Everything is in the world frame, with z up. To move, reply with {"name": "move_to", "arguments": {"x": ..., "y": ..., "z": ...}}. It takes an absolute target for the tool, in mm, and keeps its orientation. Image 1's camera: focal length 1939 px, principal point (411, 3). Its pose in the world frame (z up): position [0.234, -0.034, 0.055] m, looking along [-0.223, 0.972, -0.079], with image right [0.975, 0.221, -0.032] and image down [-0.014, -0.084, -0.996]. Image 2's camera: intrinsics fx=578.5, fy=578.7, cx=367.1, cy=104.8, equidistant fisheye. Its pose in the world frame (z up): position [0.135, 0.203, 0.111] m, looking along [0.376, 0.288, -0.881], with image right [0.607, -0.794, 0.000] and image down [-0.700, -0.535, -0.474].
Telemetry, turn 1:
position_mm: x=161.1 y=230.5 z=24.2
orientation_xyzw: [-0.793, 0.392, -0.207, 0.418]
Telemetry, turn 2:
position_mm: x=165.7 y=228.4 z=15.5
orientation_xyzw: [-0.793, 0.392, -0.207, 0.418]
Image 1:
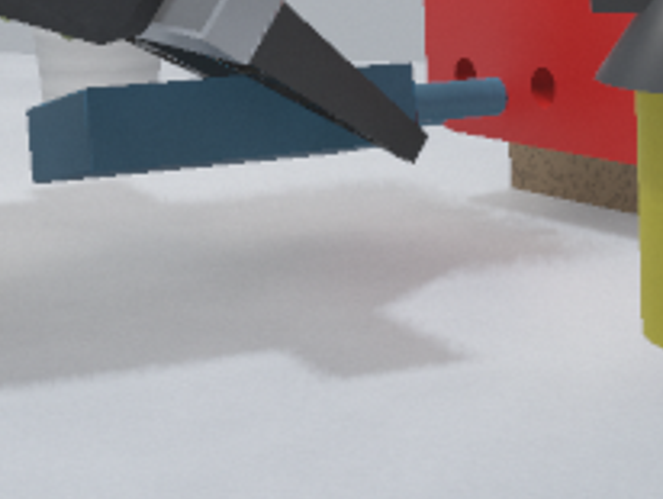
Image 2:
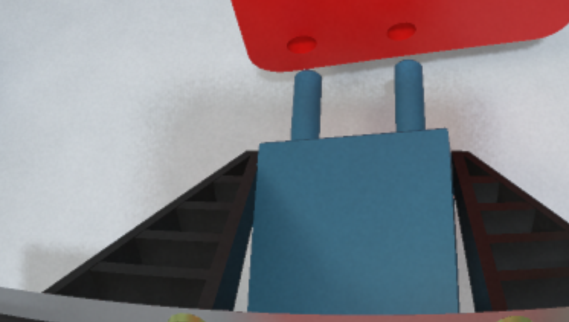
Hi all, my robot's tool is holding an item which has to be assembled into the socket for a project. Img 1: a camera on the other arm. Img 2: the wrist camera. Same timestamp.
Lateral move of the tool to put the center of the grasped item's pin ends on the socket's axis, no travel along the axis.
{"name": "move_to", "arguments": {"x": 165.6, "y": 228.5, "z": 17.8}}
